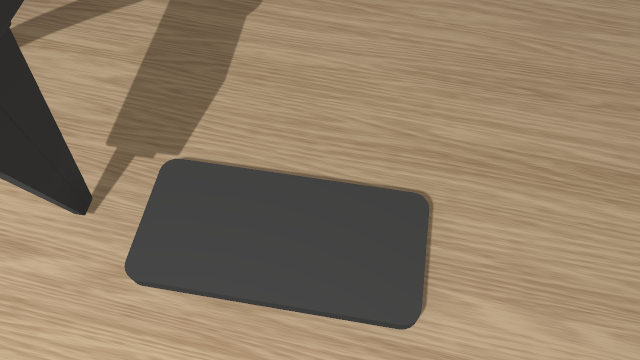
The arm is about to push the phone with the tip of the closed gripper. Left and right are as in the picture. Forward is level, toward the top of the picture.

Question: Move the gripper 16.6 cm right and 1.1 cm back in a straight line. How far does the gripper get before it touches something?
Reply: About 3.3 cm
